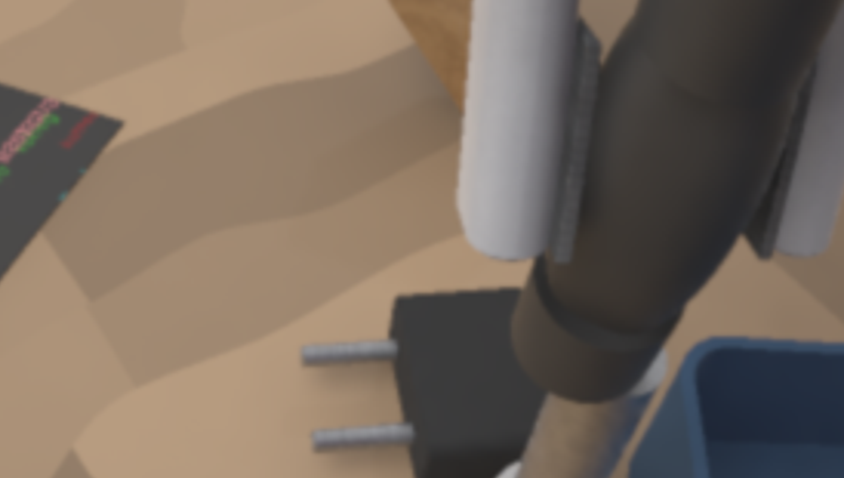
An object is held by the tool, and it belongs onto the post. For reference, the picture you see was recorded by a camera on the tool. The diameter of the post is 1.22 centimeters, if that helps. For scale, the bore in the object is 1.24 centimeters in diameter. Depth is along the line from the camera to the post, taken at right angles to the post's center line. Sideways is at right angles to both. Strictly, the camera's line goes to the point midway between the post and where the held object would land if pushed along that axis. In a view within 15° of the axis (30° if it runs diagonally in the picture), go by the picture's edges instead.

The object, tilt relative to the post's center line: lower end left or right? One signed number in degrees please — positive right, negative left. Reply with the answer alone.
-3.1
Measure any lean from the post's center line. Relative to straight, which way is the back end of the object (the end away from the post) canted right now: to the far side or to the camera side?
Camera side
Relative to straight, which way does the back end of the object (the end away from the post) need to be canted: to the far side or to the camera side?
Far side
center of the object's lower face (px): (582,338)
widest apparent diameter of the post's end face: 102 px
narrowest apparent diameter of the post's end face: 80 px
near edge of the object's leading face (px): (555,397)
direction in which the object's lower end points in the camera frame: [-0.01, 0.60, 0.80]
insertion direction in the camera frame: [-0.04, 0.71, 0.70]
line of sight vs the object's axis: 31.8 degrees
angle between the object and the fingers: 25.1 degrees
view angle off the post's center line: 40.1 degrees
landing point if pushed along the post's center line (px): (579,347)
